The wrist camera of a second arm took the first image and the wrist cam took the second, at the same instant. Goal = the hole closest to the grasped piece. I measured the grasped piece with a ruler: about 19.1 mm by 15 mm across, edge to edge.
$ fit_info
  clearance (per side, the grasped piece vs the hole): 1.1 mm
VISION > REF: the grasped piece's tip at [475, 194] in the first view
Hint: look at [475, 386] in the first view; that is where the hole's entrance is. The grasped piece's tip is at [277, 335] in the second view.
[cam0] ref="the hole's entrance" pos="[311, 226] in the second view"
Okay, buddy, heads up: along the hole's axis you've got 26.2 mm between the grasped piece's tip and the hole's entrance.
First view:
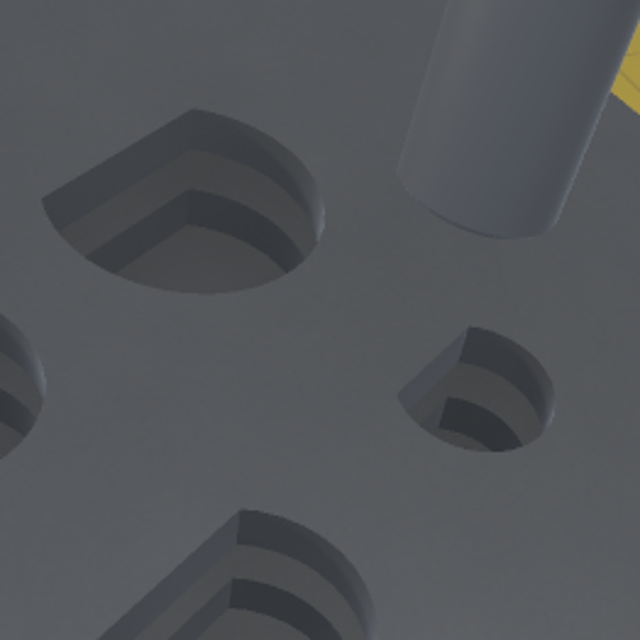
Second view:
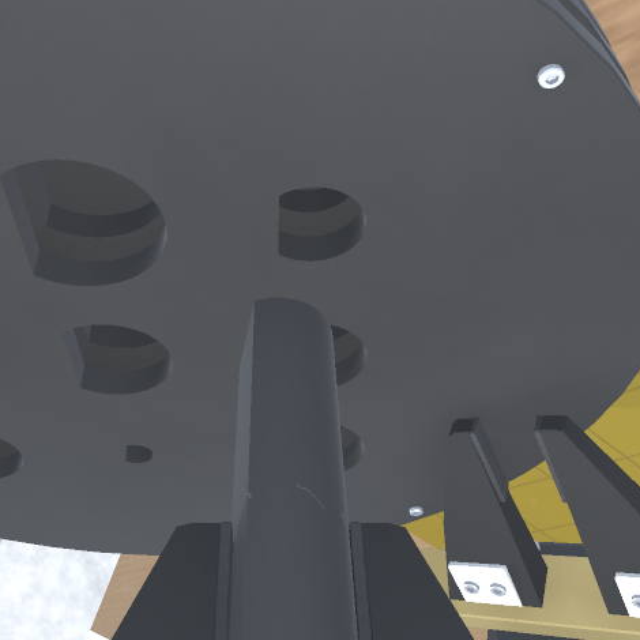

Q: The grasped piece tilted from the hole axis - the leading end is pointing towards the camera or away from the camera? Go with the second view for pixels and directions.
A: away

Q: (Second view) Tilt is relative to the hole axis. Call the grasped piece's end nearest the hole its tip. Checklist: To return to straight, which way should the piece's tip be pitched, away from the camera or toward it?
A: The tip should be pitched 12° toward the camera.

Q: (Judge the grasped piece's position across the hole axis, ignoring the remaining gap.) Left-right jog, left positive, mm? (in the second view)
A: -7.2 mm

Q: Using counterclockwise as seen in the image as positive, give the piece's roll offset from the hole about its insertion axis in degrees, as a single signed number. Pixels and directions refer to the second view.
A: -11

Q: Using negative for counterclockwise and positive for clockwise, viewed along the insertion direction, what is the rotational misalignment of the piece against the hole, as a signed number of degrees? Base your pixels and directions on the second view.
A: +11°
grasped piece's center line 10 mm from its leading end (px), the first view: [504, 111]
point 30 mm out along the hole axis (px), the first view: [536, 200]
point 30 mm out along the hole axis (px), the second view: [319, 353]
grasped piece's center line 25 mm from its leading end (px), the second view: [277, 451]
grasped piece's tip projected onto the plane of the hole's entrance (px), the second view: [275, 226]
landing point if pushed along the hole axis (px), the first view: [429, 356]
